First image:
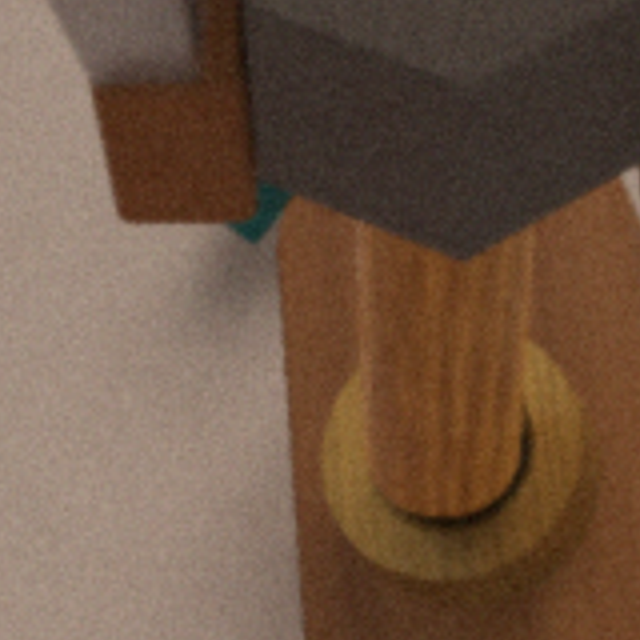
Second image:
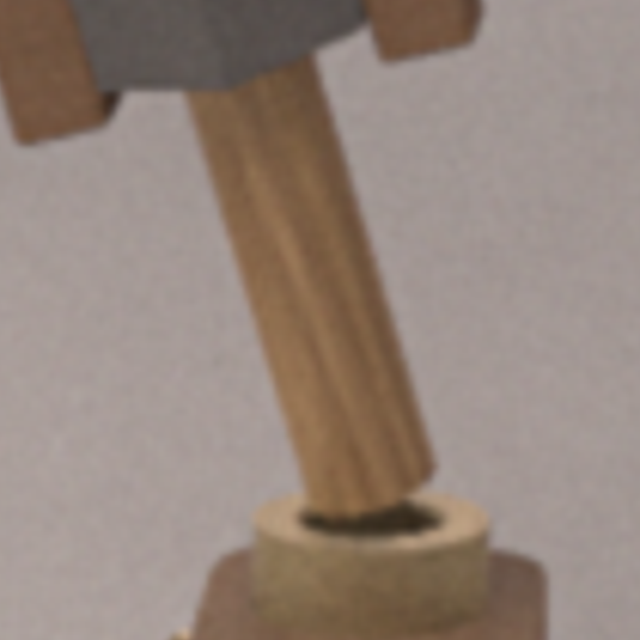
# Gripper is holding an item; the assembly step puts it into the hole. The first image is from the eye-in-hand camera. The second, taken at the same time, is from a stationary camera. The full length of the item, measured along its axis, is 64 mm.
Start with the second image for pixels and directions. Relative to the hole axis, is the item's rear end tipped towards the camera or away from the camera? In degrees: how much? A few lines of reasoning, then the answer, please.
If it were straight, the item would be seen about 75° from end-on
It's seen about 66° from end-on
Its rear end leans 75 - 66 = 9° towards the camera, so its bottom points away from the camera
So: towards, 9°
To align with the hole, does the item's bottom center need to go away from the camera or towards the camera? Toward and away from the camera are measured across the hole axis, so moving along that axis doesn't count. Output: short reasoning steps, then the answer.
The second image: bottom at (372, 482), hole at (371, 518)
The first image: bottom at (441, 447), hole at (450, 448)
Let g be the gap along the axis, d the offset away from the second image's camera, and s the offset to the right in the second image
s ≈ 0.1 mm
In the second image it looks 3.3 mm out along the axis: 0.96 g + 0.27 d = 3.3
In the first image it looks 0.5 mm out along the axis: 0.4 g - 0.82 d + 0.41 s = 0.5
Solving: g = 3.2 mm, d = 1.0 mm
So: towards
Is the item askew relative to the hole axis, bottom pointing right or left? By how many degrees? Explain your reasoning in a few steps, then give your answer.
Bottom at (372, 482)
30 mm back along its center line: (287, 199)
If it were straight, that would be at (377, 172)
The difference has a component of 89.5 px left
At about 10.75 px/mm, that's 89.5 / 10.75 = 8.3 mm
Its rear end leans asin(8.3 / 30) = 16° that way, so its bottom points right
So: right, 16°
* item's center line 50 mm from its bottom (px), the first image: (446, 57)
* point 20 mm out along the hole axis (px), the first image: (385, 365)
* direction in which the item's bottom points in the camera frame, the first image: [0.00, 0.61, 0.79]
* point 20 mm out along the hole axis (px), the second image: (374, 312)
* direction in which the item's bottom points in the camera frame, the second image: [0.24, 0.91, 0.35]
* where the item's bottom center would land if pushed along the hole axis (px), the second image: (372, 515)
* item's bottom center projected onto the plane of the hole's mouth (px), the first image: (451, 459)
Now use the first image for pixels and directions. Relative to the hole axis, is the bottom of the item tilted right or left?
left
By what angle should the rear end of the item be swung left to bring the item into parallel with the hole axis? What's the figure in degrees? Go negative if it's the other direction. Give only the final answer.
15
